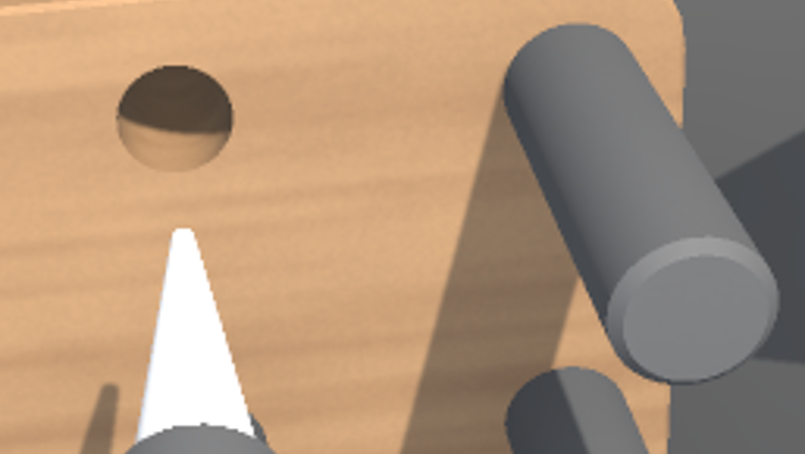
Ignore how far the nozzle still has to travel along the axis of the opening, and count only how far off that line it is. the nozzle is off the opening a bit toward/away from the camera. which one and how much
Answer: toward, 0.7 mm
